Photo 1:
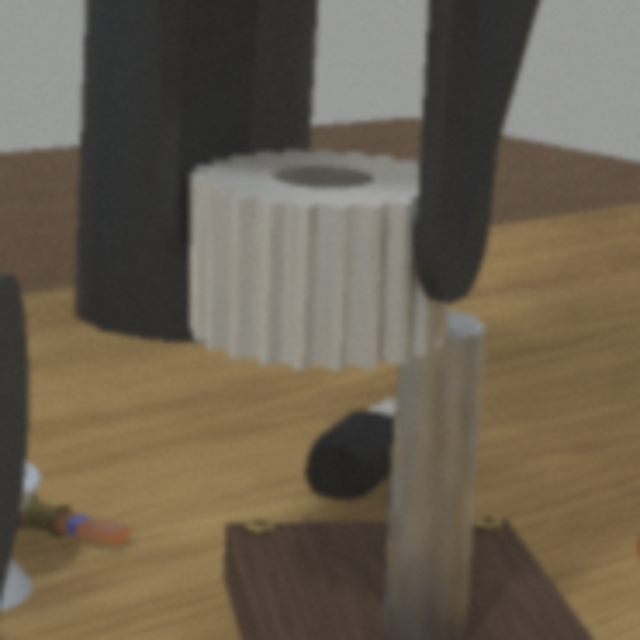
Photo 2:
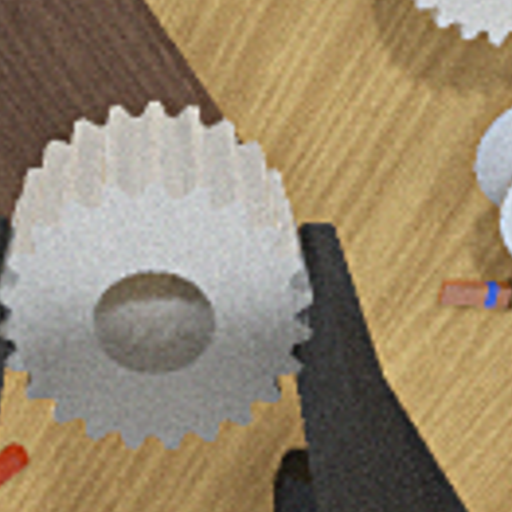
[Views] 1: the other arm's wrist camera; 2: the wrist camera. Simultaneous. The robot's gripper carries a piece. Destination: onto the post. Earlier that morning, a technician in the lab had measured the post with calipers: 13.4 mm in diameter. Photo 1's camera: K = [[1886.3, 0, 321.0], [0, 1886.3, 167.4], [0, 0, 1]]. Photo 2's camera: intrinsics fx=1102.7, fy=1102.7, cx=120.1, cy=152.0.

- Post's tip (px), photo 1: [443, 318]
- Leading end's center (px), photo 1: [318, 329]
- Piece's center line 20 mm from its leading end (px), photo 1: [322, 198]
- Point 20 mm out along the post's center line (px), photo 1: [450, 193]
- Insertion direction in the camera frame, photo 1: [-0.05, 0.98, 0.17]
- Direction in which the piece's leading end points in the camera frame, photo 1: [-0.03, 0.98, 0.21]
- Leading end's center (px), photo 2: [152, 228]
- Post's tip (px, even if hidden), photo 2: [68, 343]
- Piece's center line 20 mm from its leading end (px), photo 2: [153, 308]
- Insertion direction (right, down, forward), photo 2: [0.02, -0.47, 0.88]
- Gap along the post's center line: 1 mm
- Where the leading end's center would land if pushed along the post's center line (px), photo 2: [152, 224]
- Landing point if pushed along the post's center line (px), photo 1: [318, 336]
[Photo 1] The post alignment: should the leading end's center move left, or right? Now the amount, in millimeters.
Right, 19 mm
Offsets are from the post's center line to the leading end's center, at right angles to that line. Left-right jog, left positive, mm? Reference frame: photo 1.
-19 mm
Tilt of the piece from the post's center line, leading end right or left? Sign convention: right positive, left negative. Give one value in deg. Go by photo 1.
0.8
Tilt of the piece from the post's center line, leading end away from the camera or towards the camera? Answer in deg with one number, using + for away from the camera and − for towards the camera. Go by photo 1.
2.6
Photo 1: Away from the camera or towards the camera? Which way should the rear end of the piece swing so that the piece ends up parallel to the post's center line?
Away
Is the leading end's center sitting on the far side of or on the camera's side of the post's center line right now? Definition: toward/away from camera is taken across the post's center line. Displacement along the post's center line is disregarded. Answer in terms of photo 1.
Camera's side
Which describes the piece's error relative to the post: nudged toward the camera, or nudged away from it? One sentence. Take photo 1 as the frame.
It's nudged toward the camera.
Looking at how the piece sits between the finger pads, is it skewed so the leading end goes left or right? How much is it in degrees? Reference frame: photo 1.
Left, 0.3°
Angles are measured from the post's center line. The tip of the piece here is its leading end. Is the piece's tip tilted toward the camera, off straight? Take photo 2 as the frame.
No.
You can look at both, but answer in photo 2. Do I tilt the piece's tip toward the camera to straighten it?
Yes.
